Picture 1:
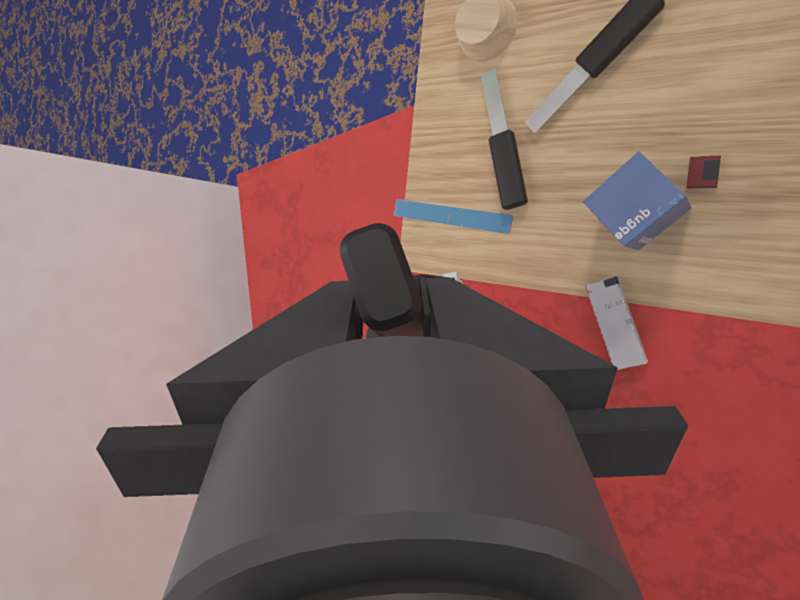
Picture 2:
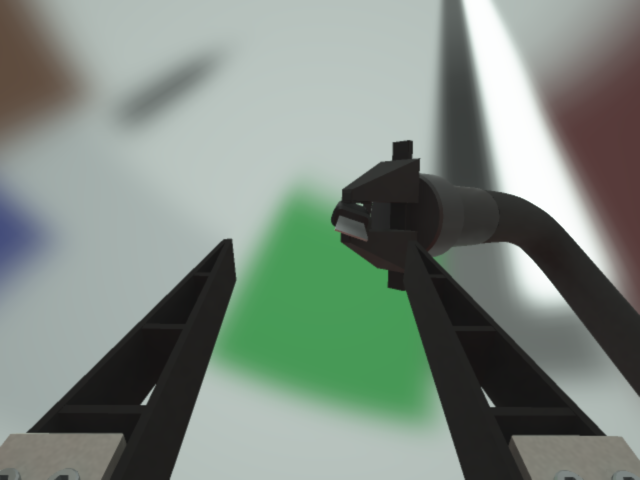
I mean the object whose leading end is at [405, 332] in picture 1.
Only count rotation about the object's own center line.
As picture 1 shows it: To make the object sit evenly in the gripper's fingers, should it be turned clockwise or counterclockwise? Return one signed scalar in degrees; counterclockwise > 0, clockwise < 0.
-17
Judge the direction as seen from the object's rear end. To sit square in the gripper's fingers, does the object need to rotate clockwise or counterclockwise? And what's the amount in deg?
Clockwise, 17°
